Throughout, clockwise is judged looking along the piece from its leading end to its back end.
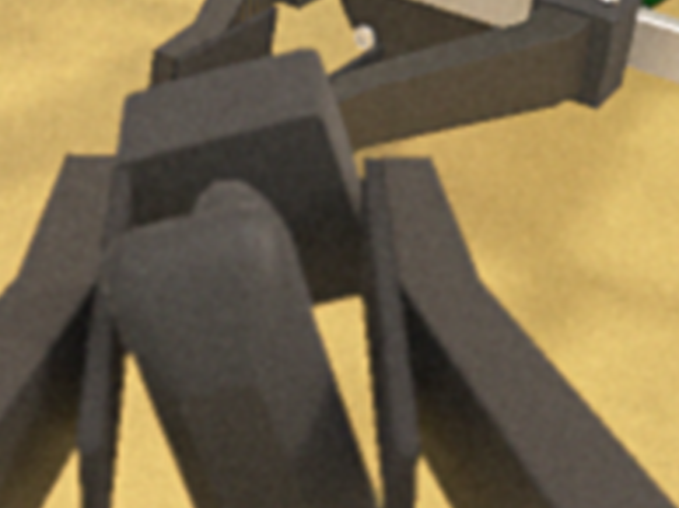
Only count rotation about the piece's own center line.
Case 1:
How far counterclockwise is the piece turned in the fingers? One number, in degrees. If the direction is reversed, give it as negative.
-17

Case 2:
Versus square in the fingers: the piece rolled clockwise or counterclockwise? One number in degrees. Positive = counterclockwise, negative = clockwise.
-17
